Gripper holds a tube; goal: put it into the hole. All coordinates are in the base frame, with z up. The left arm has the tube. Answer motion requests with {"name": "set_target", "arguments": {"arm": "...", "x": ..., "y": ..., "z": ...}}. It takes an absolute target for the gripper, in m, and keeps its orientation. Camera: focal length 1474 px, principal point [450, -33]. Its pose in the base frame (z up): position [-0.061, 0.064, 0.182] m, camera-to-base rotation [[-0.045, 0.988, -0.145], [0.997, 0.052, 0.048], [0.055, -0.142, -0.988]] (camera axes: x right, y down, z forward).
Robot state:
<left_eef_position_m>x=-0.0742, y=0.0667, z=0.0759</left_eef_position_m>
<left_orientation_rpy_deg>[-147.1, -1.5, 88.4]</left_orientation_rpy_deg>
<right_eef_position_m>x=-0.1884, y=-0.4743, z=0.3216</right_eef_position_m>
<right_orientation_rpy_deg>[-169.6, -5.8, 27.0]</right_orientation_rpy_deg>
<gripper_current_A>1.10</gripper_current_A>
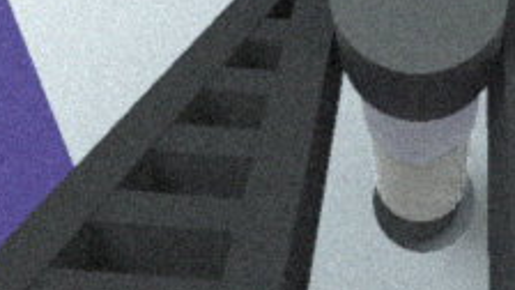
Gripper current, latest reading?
1.10 A
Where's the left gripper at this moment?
x=-0.0742, y=0.0667, z=0.0759
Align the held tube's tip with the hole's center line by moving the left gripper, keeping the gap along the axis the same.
{"name": "set_target", "arguments": {"arm": "left", "x": -0.0719, "y": 0.0674, "z": 0.0759}}
